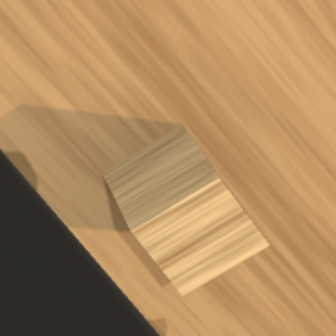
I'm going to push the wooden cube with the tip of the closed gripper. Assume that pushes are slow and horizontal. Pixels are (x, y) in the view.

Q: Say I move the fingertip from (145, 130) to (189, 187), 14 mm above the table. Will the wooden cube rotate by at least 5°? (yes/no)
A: yes
